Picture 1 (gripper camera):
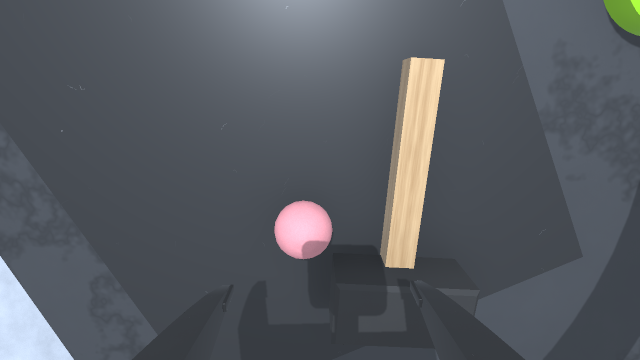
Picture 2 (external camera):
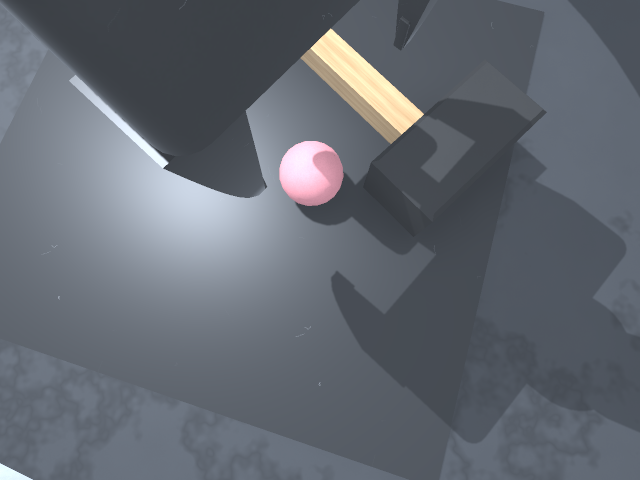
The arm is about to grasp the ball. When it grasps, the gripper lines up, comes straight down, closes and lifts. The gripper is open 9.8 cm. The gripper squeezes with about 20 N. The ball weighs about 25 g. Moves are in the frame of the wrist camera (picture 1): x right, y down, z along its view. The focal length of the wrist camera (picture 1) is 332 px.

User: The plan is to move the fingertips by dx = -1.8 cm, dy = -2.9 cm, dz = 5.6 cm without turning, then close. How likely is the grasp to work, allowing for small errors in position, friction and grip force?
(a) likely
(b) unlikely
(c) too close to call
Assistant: c

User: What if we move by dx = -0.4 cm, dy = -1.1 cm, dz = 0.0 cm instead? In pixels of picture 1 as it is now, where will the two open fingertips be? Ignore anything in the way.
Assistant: (227, 268) and (402, 264)

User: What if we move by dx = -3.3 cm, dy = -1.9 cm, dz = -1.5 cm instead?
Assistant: (161, 259) and (352, 255)
